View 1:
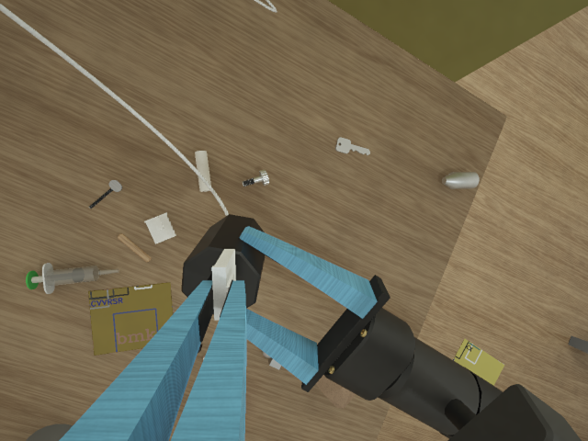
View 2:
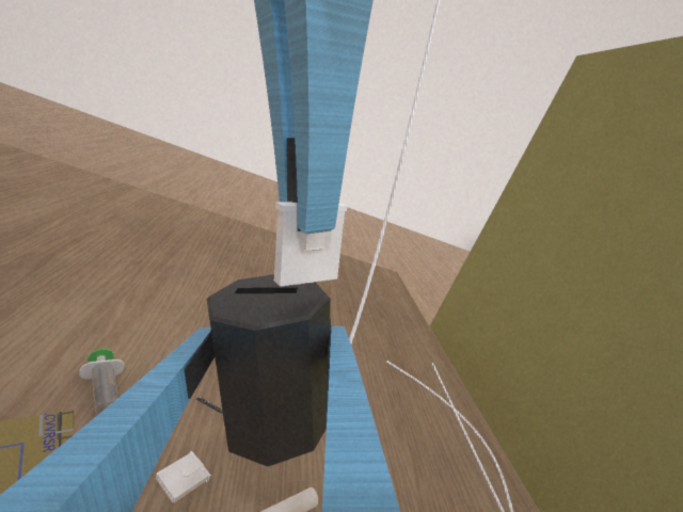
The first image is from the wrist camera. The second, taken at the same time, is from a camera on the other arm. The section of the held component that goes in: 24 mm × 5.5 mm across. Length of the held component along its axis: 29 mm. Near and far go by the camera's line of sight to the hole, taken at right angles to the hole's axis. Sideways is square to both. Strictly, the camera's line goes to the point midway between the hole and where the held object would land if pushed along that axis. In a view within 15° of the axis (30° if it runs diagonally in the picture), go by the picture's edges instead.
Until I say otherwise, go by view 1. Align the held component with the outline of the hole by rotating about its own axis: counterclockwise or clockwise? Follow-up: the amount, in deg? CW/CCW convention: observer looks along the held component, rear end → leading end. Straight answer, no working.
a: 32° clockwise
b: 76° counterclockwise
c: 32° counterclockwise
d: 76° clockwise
a

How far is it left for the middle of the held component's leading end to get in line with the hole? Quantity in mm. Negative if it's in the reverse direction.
6.7

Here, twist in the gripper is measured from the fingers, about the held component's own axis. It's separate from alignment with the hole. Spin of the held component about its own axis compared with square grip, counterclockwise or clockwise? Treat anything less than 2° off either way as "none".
none

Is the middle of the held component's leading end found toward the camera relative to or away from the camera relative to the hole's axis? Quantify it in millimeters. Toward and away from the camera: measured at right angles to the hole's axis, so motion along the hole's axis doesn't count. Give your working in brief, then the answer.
View 1: leading end at [230, 270], hole at [211, 282]
View 2: leading end at [306, 280], hole at [266, 290]
Let g be the gap along the axis, d the offset away from view 1's camera, and s the offset to the right in view 1
s ≈ 6.7 mm
In view 1 it looks -9.9 mm out along the axis: 0.55 g + 0.83 d - 0.03 s = -9.9
In view 2 it looks 2.4 mm out along the axis: 0.91 g + 0.03 d - 0.41 s = 2.4
Solving: g = 6.2 mm, d = -15.8 mm
Answer: toward, 15.8 mm

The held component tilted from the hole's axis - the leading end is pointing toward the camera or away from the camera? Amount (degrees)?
away, 7°

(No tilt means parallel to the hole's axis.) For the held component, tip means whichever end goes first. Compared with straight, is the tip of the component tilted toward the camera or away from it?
The tip is tilted 7° away from the camera.
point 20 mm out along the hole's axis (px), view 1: [201, 302]
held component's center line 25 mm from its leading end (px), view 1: [221, 290]
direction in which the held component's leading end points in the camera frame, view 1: [-0.03, -0.22, 0.98]
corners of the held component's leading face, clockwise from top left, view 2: [273, 281], [330, 274], [337, 279], [279, 287]
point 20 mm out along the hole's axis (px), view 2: [262, 242]
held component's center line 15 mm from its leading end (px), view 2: [309, 242]
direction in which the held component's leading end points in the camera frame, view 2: [-0.11, 0.95, 0.29]
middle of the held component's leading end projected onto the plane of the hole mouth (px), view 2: [307, 295]
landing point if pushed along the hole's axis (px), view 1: [232, 264]

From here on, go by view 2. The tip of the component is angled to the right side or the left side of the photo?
It is angled to the left side.

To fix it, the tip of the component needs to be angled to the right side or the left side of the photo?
It needs to be angled to the right side.
